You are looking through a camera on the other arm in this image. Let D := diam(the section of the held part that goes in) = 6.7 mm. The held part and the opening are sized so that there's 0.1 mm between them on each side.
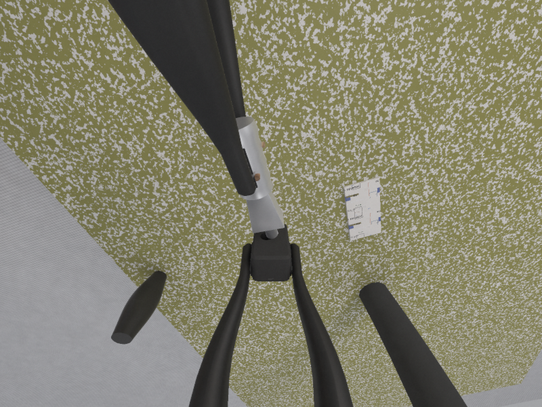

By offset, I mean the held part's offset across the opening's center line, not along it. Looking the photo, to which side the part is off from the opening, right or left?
Right

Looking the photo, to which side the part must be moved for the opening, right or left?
Left

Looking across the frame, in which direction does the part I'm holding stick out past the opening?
To the right.

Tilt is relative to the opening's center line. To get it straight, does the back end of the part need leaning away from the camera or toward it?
Away from the camera

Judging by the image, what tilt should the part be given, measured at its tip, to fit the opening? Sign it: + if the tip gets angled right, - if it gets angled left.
-13°

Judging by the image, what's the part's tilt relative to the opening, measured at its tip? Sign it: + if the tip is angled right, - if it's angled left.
13°

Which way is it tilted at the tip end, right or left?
right
